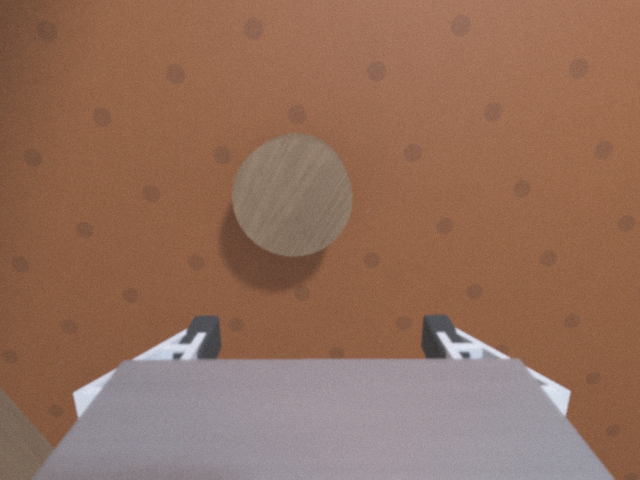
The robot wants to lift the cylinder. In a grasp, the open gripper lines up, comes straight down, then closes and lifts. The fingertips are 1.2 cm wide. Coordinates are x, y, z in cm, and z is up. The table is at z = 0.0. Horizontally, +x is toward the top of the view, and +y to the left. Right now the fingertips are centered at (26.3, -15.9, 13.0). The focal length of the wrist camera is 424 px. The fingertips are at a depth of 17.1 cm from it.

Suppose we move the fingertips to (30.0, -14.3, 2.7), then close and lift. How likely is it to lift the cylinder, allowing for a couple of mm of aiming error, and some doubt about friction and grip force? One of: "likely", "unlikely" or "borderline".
likely

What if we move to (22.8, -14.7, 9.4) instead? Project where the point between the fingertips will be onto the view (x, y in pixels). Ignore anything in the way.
(295, 356)

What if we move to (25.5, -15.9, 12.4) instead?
(321, 340)

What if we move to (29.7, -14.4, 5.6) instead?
(293, 207)

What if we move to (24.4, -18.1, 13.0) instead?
(373, 371)

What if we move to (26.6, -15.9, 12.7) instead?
(321, 322)

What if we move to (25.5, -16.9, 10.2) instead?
(341, 316)

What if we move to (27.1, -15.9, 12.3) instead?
(321, 306)

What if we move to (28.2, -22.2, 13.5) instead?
(486, 293)
